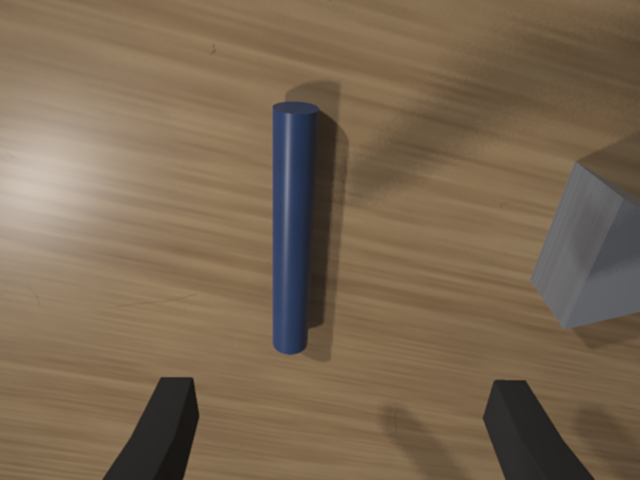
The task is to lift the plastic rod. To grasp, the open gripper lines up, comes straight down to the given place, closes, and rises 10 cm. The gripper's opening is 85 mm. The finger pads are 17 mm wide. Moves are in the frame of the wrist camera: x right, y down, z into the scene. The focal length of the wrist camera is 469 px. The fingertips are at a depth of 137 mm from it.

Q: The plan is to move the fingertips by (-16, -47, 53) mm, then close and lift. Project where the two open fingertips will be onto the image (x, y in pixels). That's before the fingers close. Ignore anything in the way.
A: (191, 236) and (401, 239)

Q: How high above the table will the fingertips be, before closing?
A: 7 mm

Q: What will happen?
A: It's held firmly, and lifts cleanly.

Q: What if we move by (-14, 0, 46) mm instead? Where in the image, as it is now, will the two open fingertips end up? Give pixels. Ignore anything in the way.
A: (191, 358) and (409, 360)
